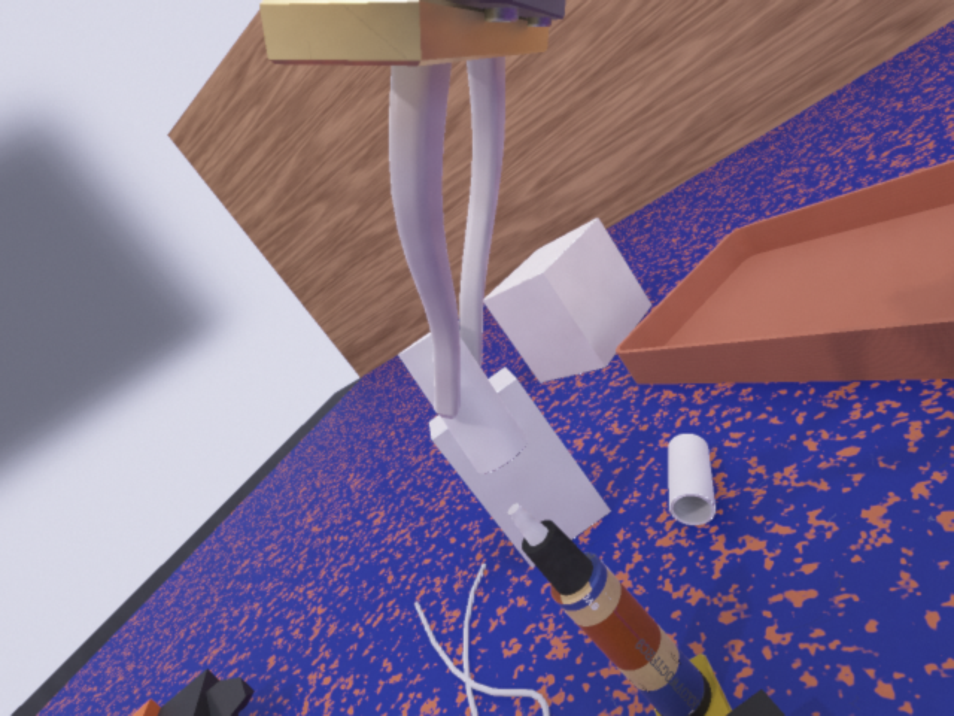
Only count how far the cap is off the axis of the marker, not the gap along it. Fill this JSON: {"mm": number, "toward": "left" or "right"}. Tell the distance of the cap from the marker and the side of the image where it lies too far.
{"mm": 6.6, "toward": "right"}
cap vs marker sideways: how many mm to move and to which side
6.6 mm, left
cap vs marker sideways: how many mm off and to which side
6.6 mm, right
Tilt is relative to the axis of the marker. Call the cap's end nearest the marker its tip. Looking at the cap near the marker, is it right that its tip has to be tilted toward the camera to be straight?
No
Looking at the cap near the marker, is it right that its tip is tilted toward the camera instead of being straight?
Yes
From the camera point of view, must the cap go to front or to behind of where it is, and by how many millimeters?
To front, 8.4 mm
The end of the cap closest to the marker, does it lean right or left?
It leans left.
